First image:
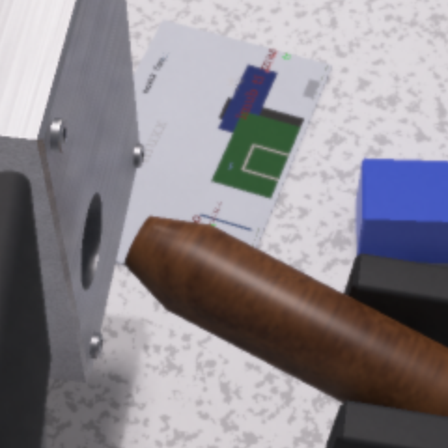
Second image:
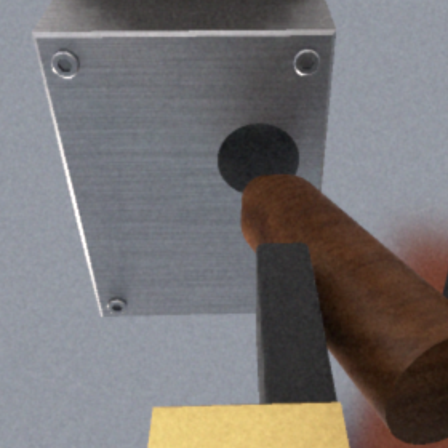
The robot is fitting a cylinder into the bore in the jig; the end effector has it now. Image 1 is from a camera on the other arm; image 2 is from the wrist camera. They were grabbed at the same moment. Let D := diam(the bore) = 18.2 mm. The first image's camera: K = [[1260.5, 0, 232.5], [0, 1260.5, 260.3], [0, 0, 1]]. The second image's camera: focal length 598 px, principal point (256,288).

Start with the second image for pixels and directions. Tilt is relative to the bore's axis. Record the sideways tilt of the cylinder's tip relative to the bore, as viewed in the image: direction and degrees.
Left, 18°
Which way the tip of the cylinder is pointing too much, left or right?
It points too much to the left.
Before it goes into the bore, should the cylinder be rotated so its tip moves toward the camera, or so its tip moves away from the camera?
It should be rotated so its tip moves toward the camera.
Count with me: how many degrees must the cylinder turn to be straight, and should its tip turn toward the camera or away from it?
10 degrees, toward the camera.
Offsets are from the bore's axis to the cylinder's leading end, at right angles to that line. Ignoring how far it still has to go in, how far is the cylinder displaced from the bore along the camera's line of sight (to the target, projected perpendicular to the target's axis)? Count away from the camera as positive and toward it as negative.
+3.6 mm
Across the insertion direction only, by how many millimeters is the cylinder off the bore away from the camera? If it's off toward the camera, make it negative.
+3.6 mm
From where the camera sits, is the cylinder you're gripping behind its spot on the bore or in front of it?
Behind
